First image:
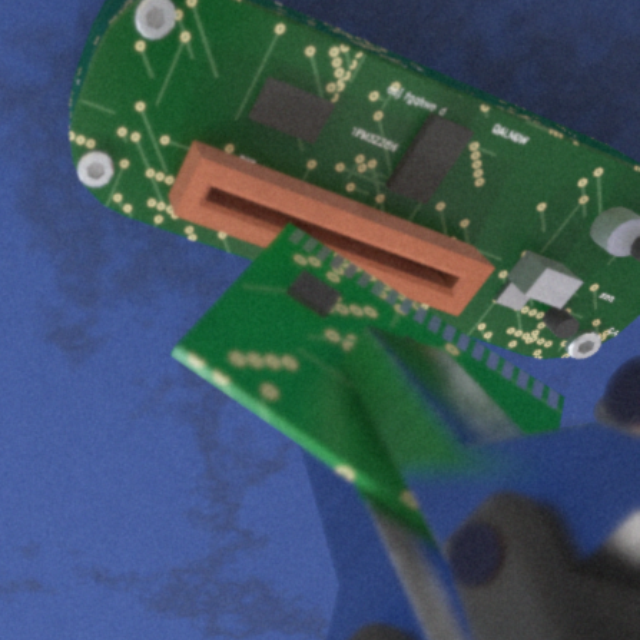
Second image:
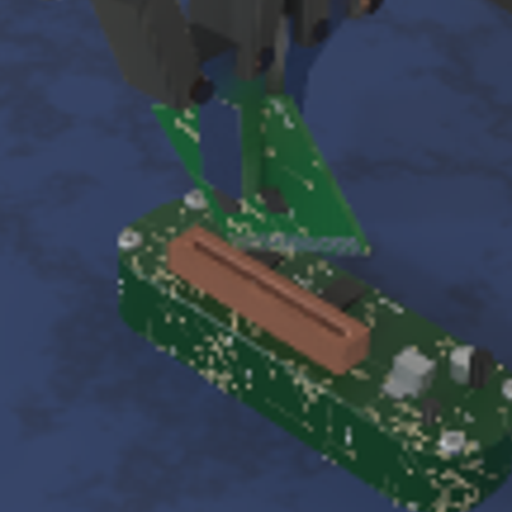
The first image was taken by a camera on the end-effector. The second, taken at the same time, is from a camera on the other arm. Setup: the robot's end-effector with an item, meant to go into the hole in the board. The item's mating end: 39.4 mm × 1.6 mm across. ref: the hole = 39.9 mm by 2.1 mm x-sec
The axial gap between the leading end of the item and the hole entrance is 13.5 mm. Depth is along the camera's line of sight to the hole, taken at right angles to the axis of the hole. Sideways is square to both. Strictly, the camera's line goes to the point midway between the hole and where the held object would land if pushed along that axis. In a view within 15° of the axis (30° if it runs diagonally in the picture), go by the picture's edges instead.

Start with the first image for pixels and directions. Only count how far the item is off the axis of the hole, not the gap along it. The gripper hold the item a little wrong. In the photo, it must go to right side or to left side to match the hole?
Left side

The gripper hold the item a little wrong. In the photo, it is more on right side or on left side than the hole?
Right side

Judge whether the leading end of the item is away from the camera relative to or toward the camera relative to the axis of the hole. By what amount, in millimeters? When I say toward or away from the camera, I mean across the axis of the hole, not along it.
away, 6.8 mm

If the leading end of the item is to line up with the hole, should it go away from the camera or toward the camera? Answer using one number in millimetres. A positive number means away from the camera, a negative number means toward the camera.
-6.8

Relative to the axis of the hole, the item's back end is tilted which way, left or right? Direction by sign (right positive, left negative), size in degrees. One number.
-24

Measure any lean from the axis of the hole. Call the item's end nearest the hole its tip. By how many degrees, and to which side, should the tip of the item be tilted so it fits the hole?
24° to the left
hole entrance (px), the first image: (338, 242)
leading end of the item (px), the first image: (417, 310)
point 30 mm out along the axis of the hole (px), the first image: (419, 363)
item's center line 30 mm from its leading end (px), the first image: (353, 441)
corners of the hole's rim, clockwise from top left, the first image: (212, 187), (462, 279), (453, 292), (205, 202)
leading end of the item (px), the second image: (299, 249)
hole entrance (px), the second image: (267, 284)
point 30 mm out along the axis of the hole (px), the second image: (276, 162)
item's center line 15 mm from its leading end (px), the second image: (264, 186)
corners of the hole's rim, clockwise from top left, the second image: (190, 242), (197, 238), (348, 329), (341, 334)
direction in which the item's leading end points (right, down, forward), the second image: [0.45, 0.73, 0.51]
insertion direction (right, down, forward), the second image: [-0.06, 0.68, 0.73]
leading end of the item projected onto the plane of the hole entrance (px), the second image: (294, 303)
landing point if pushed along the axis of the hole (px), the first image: (382, 261)

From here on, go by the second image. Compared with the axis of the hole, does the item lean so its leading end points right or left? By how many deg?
right, 31°

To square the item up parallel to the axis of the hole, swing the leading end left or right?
left

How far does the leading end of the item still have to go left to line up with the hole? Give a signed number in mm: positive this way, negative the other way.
+5.6
